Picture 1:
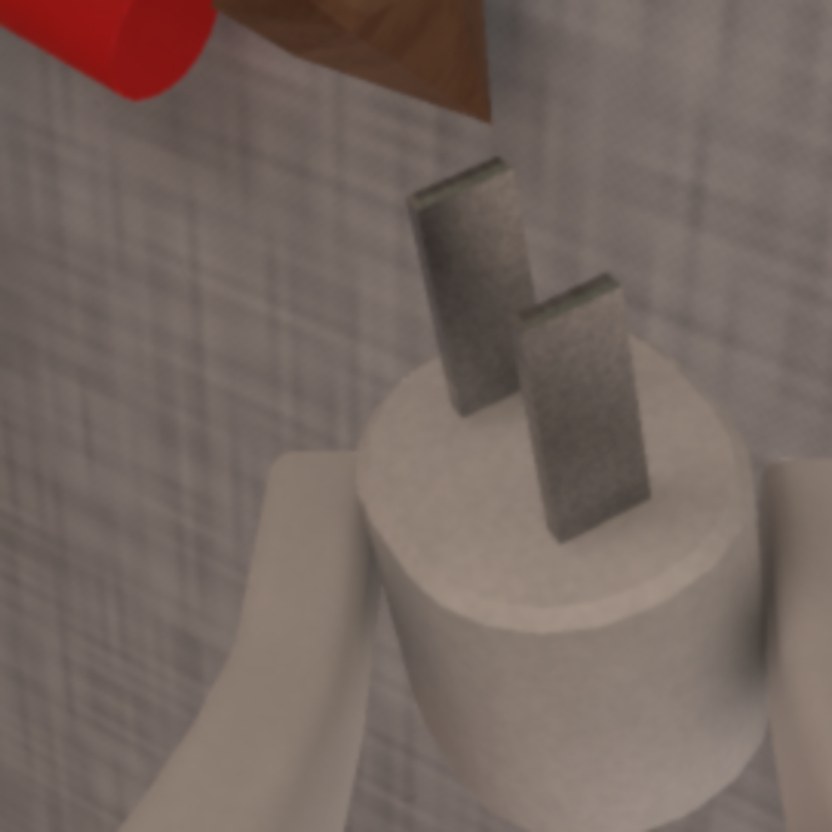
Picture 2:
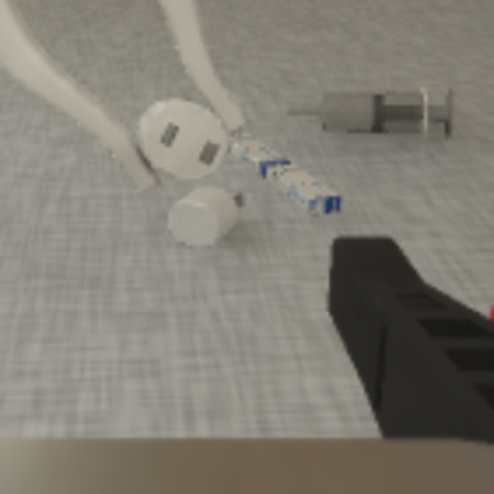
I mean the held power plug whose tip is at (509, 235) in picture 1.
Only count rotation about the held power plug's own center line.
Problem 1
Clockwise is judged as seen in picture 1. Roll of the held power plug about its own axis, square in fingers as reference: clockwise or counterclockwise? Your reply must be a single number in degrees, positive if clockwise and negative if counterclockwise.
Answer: -30
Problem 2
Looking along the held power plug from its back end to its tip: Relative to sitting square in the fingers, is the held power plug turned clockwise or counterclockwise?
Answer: Clockwise
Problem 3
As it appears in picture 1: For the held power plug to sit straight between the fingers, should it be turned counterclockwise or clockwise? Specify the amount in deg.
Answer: Clockwise, 30 deg
